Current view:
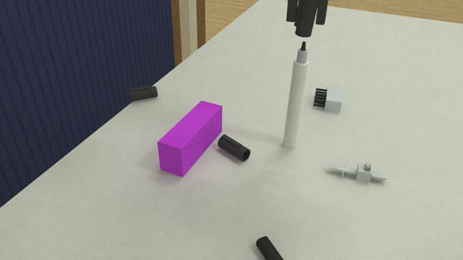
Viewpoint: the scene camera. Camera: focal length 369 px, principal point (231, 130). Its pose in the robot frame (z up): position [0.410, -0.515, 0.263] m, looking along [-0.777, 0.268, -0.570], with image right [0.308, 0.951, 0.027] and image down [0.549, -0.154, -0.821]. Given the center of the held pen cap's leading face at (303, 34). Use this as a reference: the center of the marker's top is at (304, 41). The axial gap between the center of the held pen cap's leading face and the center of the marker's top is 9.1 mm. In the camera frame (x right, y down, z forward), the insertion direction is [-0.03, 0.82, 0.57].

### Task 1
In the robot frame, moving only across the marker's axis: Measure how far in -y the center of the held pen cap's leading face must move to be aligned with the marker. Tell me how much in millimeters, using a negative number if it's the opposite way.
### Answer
-4
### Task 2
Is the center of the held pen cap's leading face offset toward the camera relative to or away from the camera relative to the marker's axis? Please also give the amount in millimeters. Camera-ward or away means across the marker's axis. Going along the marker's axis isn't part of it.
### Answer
Can't tell exactly from this view: probably between 10 mm toward and 2 mm away. A closer look or another angle would help.
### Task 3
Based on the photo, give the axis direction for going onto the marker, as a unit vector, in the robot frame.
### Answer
[0.00, 0.00, -1.00]
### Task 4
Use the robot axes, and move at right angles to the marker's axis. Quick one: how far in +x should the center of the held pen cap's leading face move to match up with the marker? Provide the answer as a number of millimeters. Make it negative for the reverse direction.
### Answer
-3
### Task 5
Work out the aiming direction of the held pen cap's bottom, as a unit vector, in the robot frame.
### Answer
[-0.06, -0.04, -1.00]
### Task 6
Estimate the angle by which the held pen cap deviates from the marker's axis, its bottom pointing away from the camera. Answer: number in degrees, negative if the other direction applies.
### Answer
2
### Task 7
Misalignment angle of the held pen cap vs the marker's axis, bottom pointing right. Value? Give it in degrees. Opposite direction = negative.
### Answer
-3
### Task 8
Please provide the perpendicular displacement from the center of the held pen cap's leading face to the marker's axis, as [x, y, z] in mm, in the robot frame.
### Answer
[-2.6, 4.1, 0.0]
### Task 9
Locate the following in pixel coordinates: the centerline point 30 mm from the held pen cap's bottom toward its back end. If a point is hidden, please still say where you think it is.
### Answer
(309, 3)
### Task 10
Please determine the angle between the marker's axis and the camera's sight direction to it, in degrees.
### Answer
69°
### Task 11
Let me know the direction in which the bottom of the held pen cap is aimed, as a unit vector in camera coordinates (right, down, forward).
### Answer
[-0.08, 0.79, 0.60]
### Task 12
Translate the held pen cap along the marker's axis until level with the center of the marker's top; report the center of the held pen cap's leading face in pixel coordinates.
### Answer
(301, 43)
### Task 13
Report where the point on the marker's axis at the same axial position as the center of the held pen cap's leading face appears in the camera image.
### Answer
(305, 33)
